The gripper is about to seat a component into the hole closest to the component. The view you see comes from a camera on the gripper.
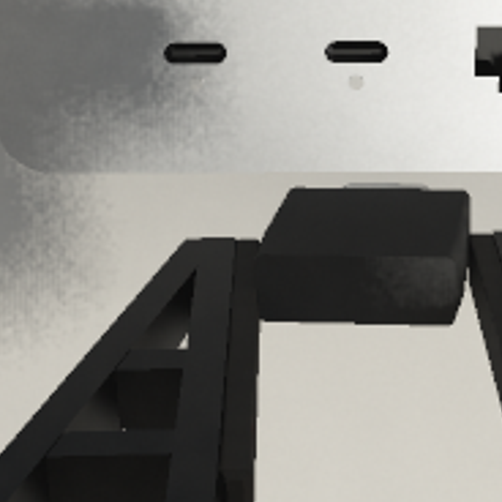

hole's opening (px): (356, 52)
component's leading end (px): (386, 196)
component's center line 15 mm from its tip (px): (369, 245)
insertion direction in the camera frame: [0.04, -0.22, 0.97]
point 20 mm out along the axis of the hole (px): (356, 75)
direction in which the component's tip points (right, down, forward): [0.14, -0.24, 0.96]
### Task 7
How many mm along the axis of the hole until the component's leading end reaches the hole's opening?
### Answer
Can't tell exactly when looking along the axis: roughly 71 to 93 mm. A side view would settle it.
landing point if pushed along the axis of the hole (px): (375, 58)
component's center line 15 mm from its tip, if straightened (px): (389, 242)
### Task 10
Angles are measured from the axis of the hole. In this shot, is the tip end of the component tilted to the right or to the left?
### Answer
It's tilted to the right.
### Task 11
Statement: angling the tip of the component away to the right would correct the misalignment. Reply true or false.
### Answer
false
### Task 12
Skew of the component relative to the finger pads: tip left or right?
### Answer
right
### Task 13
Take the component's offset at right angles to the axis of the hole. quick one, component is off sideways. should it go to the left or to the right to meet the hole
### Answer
to the left
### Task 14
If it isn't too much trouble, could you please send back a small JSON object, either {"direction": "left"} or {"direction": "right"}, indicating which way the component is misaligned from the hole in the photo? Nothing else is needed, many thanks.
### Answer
{"direction": "right"}
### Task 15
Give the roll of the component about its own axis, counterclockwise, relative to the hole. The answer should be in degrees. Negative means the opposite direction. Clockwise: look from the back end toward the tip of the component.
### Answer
1
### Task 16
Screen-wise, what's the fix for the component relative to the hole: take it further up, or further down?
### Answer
Take it further up on the screen.
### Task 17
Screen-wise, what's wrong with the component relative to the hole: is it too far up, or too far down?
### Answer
It's too far down on the screen.
